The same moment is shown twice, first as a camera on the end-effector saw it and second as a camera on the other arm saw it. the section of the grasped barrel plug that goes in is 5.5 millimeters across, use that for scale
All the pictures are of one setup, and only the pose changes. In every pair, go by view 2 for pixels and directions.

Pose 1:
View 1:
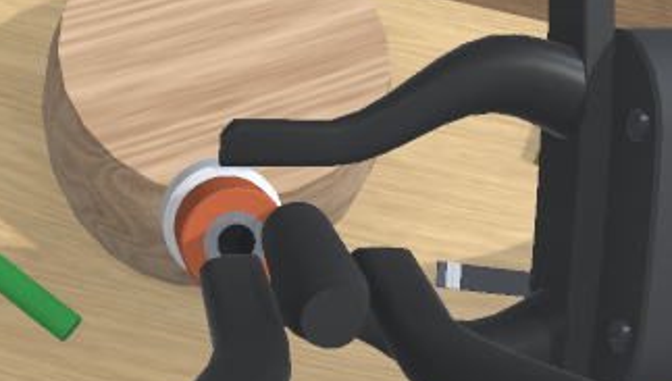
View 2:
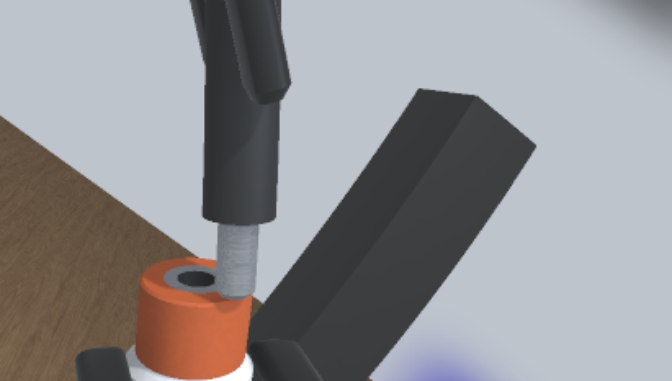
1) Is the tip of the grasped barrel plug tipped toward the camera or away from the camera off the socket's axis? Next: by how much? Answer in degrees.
5.5° toward

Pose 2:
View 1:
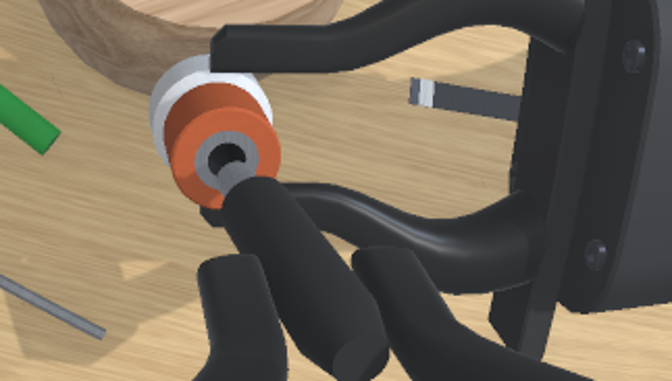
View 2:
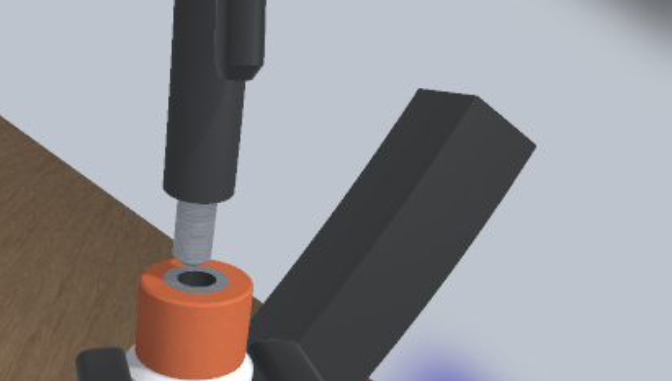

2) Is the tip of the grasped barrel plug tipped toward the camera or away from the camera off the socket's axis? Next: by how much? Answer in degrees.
6.4° away

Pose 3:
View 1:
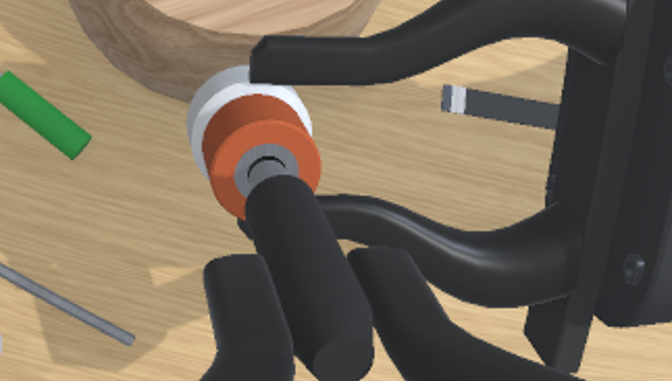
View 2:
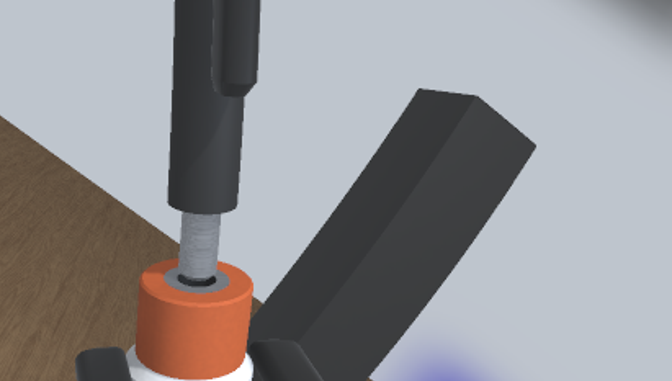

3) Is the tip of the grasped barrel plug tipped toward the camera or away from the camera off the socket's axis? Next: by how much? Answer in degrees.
0.0°

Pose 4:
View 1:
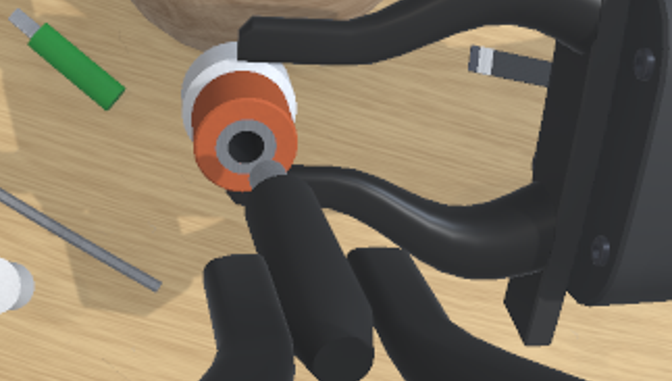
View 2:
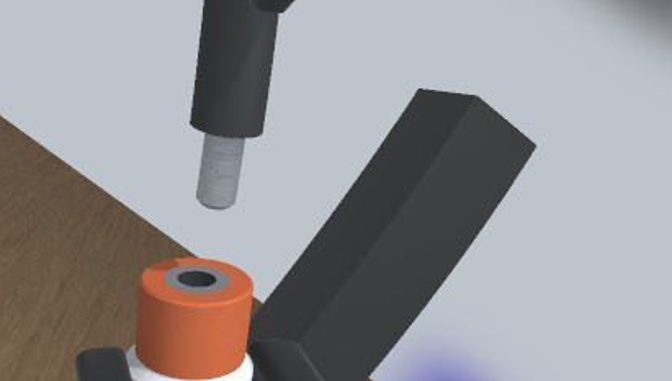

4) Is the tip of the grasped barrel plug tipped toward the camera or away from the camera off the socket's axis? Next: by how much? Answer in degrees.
2.6° away

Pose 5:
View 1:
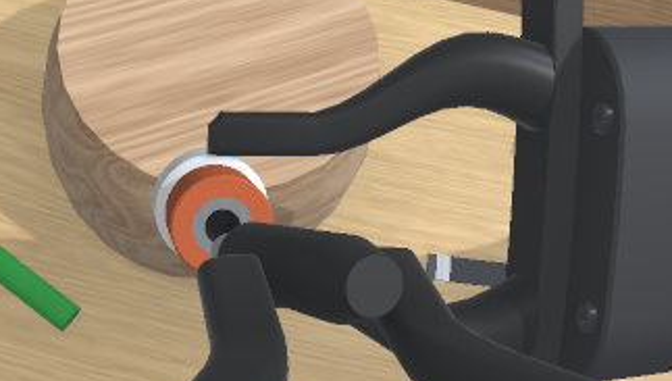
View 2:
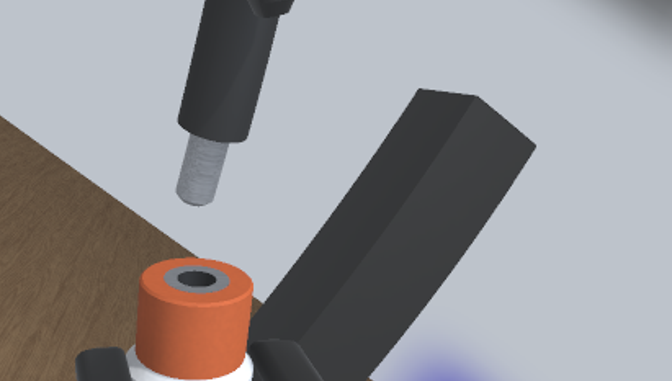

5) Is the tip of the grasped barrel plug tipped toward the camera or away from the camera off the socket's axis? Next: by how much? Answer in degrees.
7.7° away
